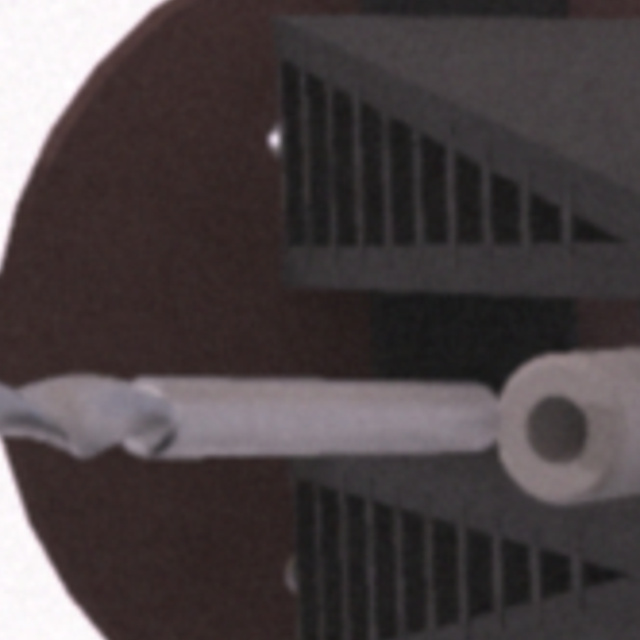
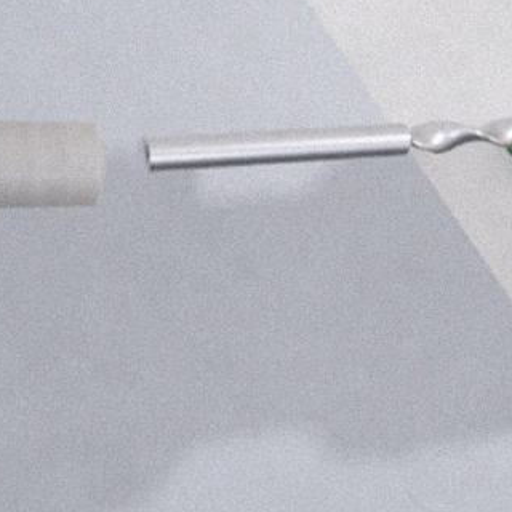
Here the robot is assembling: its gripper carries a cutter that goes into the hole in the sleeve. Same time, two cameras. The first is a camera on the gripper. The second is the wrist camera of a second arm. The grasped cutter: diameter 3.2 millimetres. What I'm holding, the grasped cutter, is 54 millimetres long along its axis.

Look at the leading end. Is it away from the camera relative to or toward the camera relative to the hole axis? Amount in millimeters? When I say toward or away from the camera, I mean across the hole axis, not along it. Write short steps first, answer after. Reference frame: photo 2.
Photo 2: leading end at (141, 154), hole at (95, 163)
Photo 1: leading end at (476, 417), hole at (557, 430)
Let g be the gap along the axis, d the offset away from photo 2's camera, and s the offset downward in photo 2
s ≈ -0.7 mm
In photo 2 it looks 3.5 mm out along the axis: 0.97 g - 0.23 d = 3.5
In photo 1 it looks 3.6 mm out along the axis: 0.51 g - 0.85 d + 0.09 s = 3.6
Solving: g = 3.0 mm, d = -2.5 mm
=> toward, 2.5 mm
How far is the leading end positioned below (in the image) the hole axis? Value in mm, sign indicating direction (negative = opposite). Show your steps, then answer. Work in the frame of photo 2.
Leading end at (141, 154), hole at (95, 163)
Gap along the axis ≈ 3.0 mm
Pushed straight in, it lands at (103, 154)
Its miss has a component of 9.1 px up in the image
Scale that way ≈ 12.13 px/mm
Offset = 9.1 / 12.13 = 0.8 mm
=> -0.8
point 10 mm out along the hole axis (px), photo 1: (440, 443)
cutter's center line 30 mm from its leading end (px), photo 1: (44, 416)
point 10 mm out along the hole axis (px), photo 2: (214, 163)
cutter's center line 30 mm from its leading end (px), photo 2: (461, 135)
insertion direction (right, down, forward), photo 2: [-0.83, 0.01, -0.55]
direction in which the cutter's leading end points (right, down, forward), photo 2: [-0.83, 0.06, -0.55]
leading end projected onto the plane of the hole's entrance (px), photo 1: (510, 414)
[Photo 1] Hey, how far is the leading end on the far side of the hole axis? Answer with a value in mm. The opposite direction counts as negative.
2.4
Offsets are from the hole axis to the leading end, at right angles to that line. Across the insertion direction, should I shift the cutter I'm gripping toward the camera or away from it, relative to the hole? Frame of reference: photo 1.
I should shift it toward the camera.
